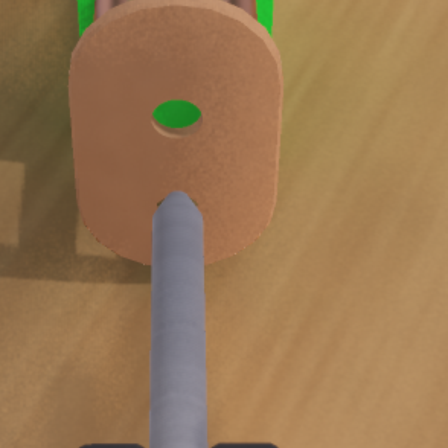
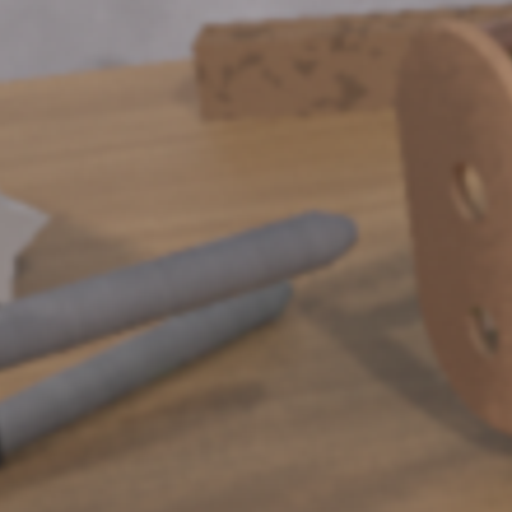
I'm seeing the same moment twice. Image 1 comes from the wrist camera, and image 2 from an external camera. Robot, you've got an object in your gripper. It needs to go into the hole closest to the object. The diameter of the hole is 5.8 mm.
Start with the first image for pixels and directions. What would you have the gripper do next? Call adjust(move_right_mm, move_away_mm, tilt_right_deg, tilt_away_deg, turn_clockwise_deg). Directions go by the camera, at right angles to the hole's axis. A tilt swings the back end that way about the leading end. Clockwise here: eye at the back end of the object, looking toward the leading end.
adjust(0.0, 0.0, 0, 0, 0)
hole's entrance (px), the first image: [177, 119]
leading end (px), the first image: [177, 199]
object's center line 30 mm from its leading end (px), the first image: [178, 424]
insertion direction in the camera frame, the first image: [-0.01, -0.73, 0.69]
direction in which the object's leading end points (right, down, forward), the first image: [-0.01, -0.73, 0.69]
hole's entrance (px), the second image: [468, 192]
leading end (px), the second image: [351, 229]
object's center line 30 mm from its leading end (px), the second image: [48, 323]
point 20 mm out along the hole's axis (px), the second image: [284, 249]
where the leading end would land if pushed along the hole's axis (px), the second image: [468, 192]
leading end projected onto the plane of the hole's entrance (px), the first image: [177, 119]
